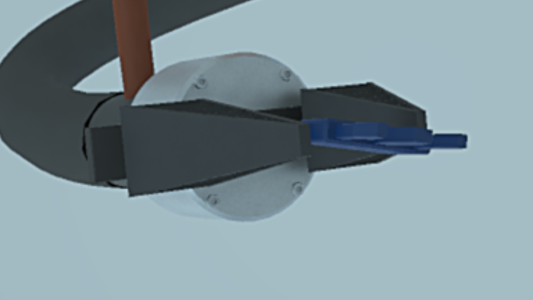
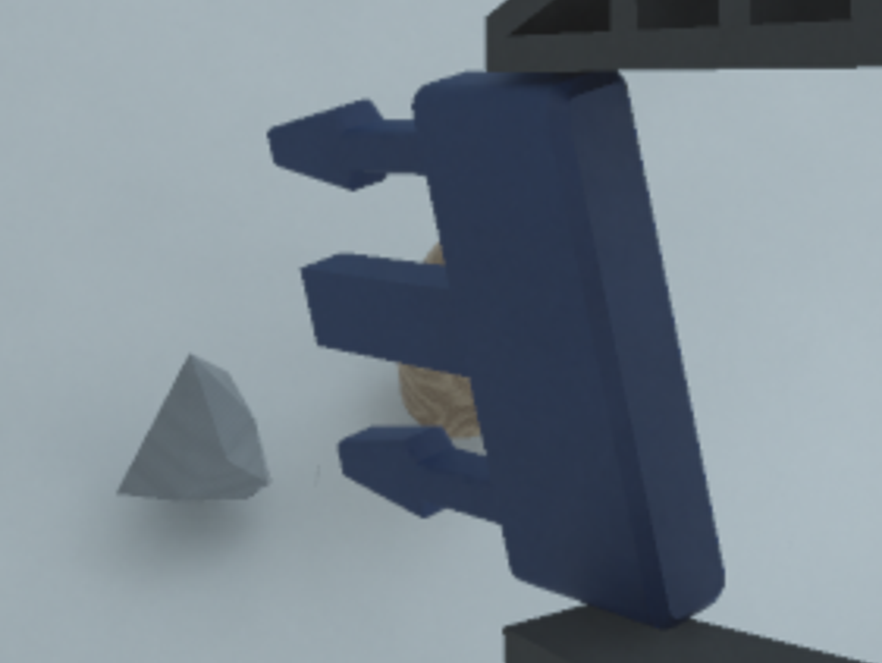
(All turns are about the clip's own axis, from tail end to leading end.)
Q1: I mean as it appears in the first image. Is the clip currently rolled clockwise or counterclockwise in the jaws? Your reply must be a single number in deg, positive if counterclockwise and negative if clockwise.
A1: -12.4
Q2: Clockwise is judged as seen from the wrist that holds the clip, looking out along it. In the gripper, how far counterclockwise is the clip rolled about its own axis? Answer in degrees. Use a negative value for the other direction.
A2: 12.4
